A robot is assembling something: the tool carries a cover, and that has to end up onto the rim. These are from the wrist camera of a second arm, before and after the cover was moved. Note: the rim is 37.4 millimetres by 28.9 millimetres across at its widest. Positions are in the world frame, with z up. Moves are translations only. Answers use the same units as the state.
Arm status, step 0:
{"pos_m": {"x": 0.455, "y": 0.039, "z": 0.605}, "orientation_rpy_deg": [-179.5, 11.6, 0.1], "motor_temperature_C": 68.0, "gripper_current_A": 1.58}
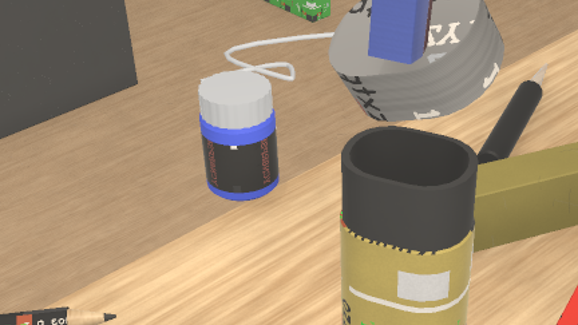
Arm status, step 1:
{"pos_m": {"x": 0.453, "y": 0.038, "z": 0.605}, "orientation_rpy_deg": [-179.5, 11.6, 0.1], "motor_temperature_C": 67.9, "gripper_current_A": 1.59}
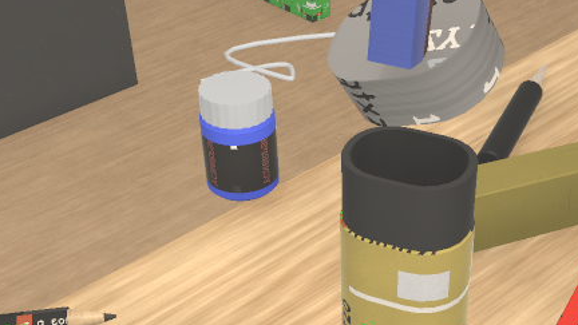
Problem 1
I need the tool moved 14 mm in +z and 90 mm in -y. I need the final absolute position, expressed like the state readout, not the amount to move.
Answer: {"x": 0.453, "y": -0.052, "z": 0.619}

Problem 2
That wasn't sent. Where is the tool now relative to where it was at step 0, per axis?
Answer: {"x": -0.002, "y": -0.001, "z": 0.000}
